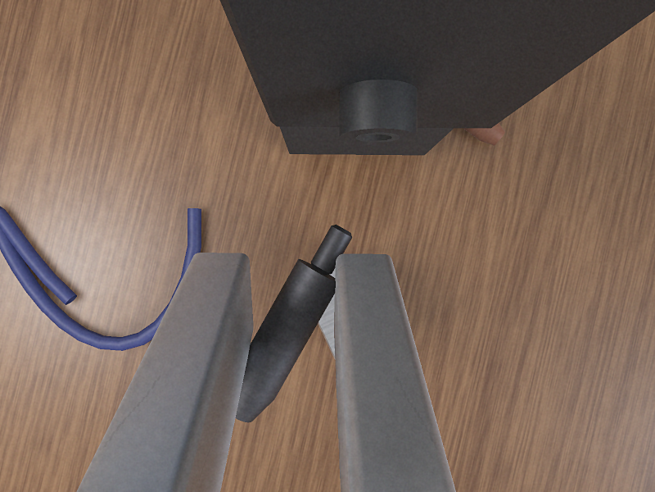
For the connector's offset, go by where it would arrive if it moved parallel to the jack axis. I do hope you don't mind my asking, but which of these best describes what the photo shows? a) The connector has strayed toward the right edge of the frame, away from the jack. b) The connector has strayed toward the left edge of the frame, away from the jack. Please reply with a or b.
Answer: b
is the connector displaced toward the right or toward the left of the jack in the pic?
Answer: toward the left
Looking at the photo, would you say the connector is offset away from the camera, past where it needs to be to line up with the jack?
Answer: Yes
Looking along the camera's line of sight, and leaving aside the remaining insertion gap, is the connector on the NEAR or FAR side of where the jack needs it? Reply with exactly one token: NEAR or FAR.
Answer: FAR
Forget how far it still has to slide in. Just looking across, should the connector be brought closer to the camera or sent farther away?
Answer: closer
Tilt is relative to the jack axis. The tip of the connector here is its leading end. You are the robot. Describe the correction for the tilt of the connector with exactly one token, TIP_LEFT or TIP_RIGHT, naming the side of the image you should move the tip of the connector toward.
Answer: TIP_LEFT
